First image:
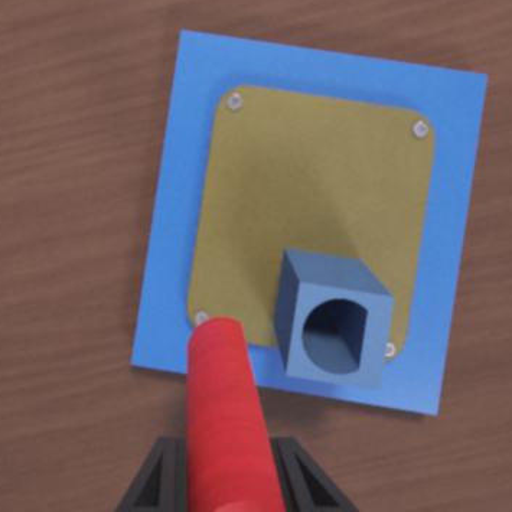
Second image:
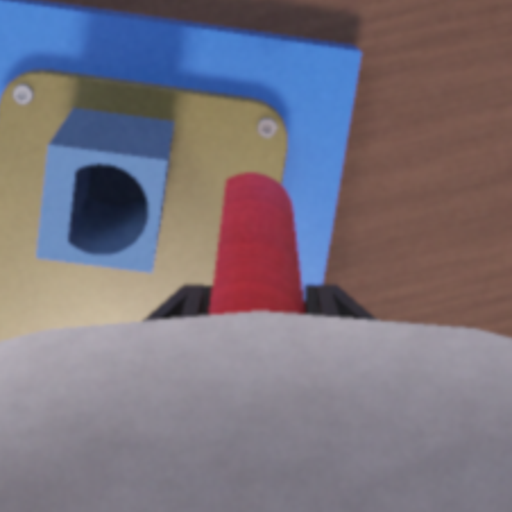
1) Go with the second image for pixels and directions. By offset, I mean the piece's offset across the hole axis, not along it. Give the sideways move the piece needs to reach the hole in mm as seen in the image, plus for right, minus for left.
-28.2 mm

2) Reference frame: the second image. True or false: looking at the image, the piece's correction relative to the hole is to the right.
False

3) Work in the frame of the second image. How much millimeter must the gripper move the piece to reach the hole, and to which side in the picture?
28.2 mm to the left

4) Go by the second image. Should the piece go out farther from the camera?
Yes

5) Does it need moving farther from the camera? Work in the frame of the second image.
Yes.

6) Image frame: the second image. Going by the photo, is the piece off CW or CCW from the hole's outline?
It's off 9° CCW.

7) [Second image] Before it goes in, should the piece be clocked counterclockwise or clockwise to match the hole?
clockwise

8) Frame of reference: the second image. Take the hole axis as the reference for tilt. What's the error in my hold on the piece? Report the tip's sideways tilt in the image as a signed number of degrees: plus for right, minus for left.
2°

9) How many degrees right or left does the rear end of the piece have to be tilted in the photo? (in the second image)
2° right.
